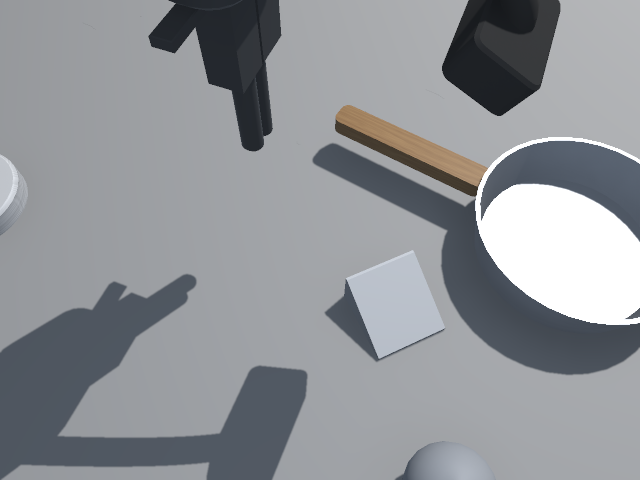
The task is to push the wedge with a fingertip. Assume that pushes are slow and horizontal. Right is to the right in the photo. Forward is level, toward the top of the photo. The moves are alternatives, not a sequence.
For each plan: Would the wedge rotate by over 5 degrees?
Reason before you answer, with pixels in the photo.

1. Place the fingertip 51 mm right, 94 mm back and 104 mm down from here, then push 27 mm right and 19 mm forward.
Center of mass: (390, 298)
Path: (335, 334) to (371, 310)
The line of the push goes through the center of mass.
That leaves almost no lever to turn it.
Answer: No

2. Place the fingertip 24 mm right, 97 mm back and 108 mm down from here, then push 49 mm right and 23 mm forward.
Center of mass: (390, 298)
Path: (296, 339) to (363, 310)
The line of the push goes through the center of mass.
That leaves almost no lever to turn it.
Answer: No

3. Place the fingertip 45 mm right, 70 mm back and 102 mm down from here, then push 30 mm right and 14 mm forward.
Center of mass: (390, 298)
Path: (326, 302) to (365, 284)
Looking along the push, its line passes 16 mm left of the center of mass.
Pushing on the left turns it clockwise.
Answer: Yes

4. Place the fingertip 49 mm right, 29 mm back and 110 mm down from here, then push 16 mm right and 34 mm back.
Center of mass: (390, 298)
Path: (331, 258) to (353, 298)
Looking along the push, its line passes 24 mm right of the center of mass.
Pushing on the right turns it counterclockwise.
Answer: Yes

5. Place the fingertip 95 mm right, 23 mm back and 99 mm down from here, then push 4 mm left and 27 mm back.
Center of mass: (390, 298)
Path: (390, 245) to (387, 276)
Looking along the push, its line passes 4 mm right of the center of mass.
That leaves almost no lever to turn it.
Answer: No
